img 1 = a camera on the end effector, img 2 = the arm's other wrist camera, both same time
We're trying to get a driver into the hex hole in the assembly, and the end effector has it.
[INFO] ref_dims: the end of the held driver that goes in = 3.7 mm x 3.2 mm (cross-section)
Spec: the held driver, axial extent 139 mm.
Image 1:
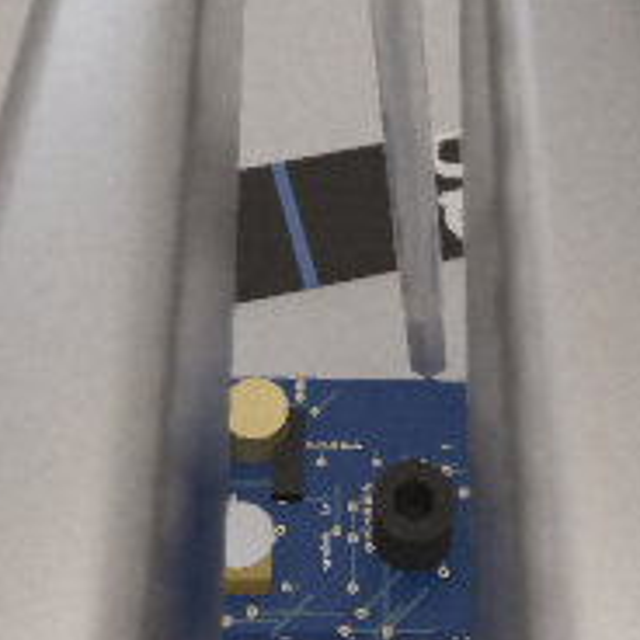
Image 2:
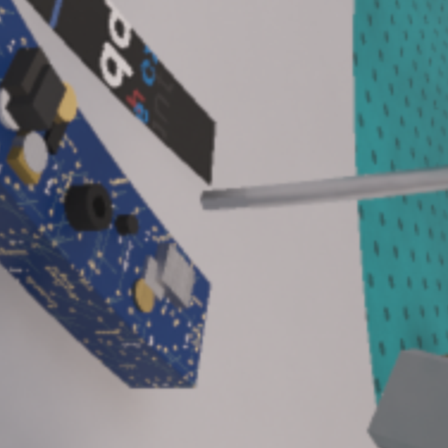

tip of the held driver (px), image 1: (428, 361)
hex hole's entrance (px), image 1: (414, 499)
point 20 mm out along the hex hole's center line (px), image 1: (426, 373)
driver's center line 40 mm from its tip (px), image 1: (403, 91)
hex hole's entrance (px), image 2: (100, 206)
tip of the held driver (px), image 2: (205, 201)
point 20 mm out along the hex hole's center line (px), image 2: (191, 198)
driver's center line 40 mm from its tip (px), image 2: (415, 181)
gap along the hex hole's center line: 23.0 mm
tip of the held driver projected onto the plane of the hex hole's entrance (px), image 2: (98, 210)
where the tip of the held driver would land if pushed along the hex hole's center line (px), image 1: (414, 507)
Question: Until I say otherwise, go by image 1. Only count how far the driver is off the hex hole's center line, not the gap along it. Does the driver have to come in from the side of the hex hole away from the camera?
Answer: No
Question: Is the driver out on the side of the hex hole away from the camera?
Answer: No
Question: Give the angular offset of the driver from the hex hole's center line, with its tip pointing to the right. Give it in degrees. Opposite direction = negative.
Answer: +5
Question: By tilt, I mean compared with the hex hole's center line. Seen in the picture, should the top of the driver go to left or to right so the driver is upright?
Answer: right
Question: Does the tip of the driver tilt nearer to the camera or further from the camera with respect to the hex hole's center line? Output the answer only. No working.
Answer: further
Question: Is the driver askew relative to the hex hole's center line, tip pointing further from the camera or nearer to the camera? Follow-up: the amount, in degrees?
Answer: further, 8°
